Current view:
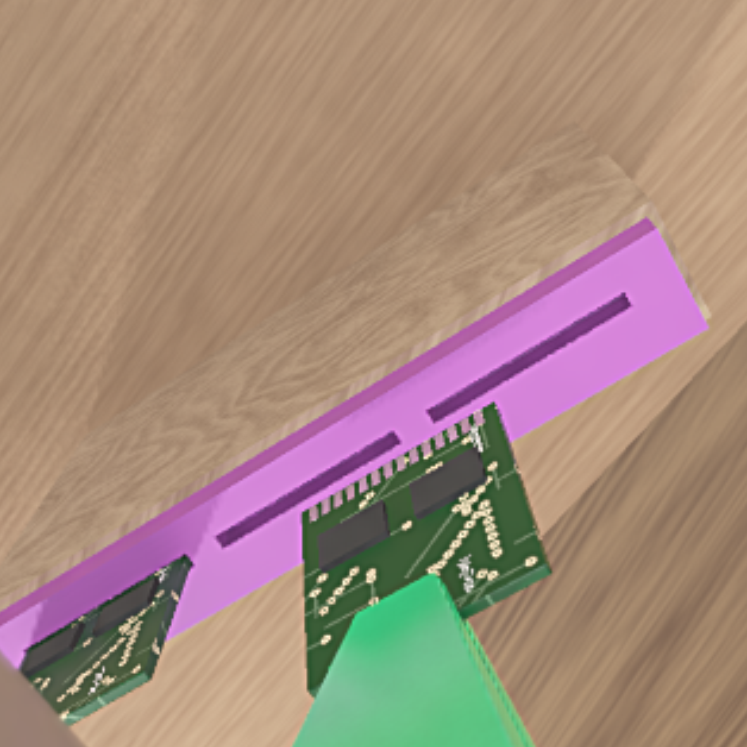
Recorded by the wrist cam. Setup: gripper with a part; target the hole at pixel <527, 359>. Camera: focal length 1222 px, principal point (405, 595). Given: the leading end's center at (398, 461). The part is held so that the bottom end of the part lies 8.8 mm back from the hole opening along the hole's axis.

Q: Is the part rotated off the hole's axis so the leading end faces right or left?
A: left

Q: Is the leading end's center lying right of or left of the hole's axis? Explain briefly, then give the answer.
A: Leading end at (398, 461), hole at (527, 359)
Gap along the axis ≈ 8.8 mm
Pushed straight in, it lands at (398, 438)
Its miss has a component of 137.4 px left
Scale that way ≈ 7.17 px/mm
Offset = 137.4 / 7.17 = 19.2 mm
=> left

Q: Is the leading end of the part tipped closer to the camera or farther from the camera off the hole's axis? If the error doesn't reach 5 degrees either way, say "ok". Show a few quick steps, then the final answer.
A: If it were straight, the part would be seen about 22° from end-on
It's seen about 30° from end-on
Its back end leans 30 - 22 = 8° farther from the camera, so its leading end points closer to the camera
=> closer

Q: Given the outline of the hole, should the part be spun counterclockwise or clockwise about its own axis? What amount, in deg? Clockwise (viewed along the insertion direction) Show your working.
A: Across its leading end, its midline runs from (304, 515) to (496, 405)
Matched to the hole, that would run from (304, 516) to (496, 404)
So it's rolled about 1° clockwise
=> counterclockwise, 1 degree

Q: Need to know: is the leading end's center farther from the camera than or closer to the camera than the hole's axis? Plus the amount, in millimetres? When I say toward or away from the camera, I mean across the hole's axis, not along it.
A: farther, 8.9 mm

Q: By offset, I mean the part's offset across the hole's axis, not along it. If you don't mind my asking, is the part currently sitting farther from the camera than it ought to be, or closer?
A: farther
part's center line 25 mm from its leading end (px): (415, 565)
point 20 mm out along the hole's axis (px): (541, 408)
